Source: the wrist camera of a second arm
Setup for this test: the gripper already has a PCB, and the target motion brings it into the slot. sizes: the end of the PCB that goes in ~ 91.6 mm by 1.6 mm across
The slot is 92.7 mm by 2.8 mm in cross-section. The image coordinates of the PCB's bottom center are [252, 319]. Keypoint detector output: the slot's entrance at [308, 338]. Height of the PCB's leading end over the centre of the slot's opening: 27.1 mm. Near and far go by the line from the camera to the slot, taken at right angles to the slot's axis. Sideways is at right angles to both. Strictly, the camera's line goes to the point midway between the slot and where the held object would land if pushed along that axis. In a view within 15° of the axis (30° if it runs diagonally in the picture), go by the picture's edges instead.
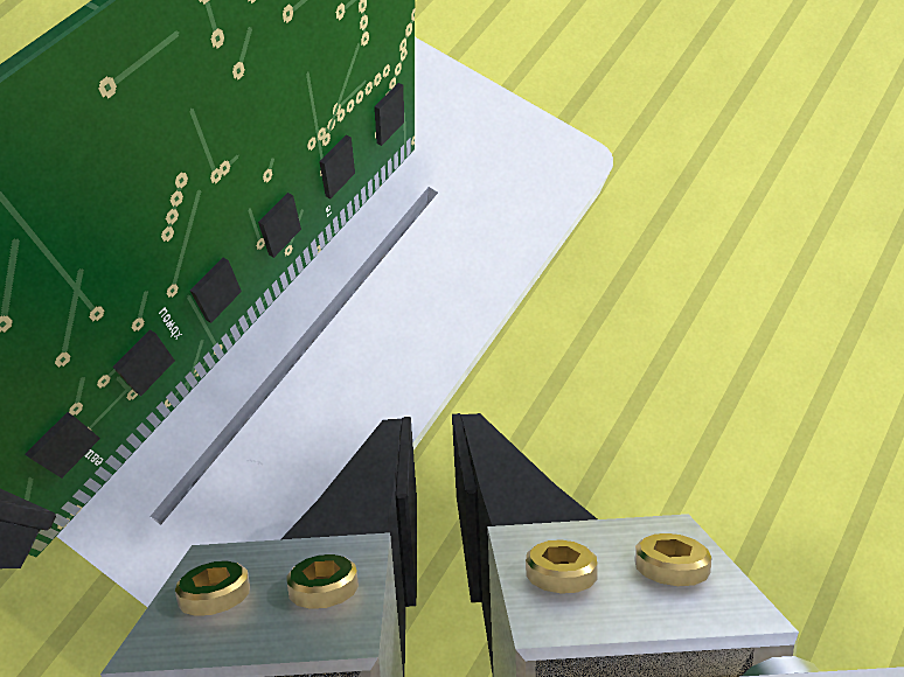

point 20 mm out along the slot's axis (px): [295, 289]
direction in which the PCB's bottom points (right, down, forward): [-0.01, 0.41, 0.91]
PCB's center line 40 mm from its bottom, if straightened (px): [170, 137]
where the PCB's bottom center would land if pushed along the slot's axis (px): [279, 380]
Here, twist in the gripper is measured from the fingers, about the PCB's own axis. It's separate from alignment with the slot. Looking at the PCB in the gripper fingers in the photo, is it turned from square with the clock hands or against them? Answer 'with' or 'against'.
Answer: with
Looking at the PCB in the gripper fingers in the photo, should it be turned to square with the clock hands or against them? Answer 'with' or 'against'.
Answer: against
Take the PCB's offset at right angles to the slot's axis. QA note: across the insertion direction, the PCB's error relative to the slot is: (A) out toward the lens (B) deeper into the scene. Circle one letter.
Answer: A
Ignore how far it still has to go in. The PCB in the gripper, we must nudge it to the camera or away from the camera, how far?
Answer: Away from the camera, 7 mm.
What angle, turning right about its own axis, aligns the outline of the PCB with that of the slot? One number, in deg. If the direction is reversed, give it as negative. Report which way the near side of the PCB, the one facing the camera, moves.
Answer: -1
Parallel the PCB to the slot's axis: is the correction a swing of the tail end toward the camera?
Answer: yes
